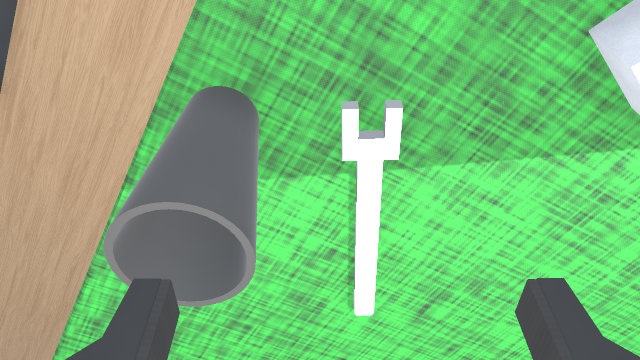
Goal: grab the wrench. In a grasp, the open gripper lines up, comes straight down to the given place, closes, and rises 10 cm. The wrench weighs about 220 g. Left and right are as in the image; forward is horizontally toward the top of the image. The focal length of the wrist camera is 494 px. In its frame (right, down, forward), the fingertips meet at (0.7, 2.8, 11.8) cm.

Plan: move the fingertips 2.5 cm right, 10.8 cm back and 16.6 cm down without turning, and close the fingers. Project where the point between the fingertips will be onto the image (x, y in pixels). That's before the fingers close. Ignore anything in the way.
(368, 197)

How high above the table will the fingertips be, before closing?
0.5 cm

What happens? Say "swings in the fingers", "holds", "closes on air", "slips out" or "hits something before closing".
holds

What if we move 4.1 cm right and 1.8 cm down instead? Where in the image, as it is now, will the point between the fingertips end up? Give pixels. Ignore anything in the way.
(497, 240)

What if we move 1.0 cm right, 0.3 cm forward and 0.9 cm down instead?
(388, 260)

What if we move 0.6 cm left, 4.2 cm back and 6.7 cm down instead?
(320, 230)

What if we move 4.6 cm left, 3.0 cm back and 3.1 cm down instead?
(198, 277)
